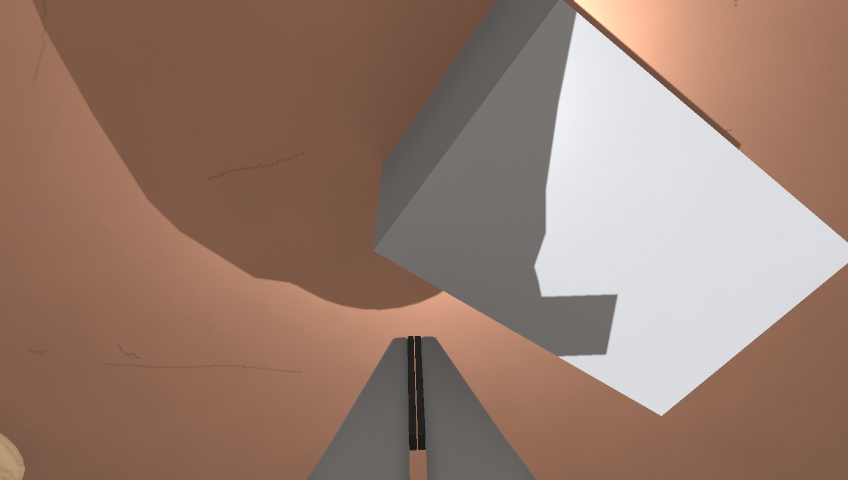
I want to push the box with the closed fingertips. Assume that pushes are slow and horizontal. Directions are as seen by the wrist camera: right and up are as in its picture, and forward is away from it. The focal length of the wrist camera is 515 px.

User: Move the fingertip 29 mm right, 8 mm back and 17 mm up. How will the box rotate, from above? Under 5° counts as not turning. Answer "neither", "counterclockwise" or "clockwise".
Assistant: neither

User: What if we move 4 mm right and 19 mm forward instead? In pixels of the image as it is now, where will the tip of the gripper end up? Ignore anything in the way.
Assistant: [430, 328]
